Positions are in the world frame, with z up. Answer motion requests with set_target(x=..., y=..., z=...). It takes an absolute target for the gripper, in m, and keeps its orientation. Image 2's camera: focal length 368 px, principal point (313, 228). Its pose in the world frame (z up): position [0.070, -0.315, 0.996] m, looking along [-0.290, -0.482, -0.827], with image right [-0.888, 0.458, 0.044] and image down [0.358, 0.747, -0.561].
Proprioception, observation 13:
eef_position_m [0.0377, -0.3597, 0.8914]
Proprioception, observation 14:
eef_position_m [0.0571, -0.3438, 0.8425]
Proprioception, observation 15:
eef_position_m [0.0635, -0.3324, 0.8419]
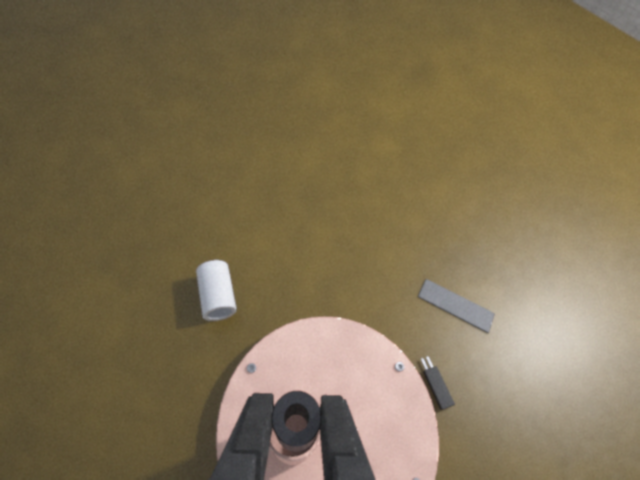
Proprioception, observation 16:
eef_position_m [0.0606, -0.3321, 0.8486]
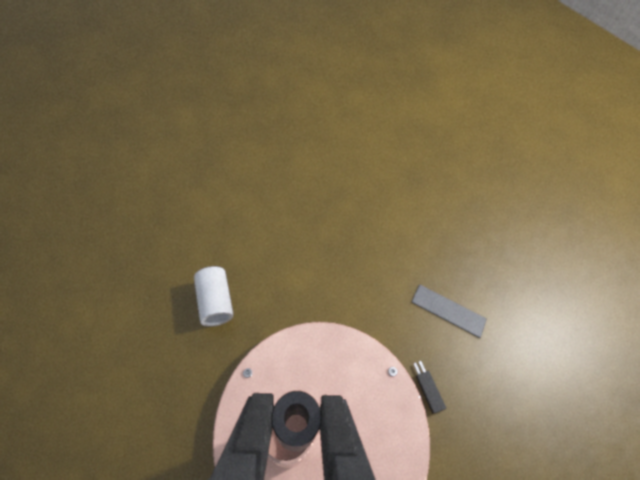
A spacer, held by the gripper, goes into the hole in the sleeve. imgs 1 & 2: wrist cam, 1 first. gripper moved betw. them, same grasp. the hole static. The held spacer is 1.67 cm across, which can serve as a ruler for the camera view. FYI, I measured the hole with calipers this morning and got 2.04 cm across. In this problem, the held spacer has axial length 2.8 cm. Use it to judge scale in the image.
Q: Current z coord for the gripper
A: 0.8486 m
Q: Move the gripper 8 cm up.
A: set_target(x=0.0606, y=-0.3321, z=0.9286)
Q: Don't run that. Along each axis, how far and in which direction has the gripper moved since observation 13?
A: [0.0229, 0.0276, -0.0428]
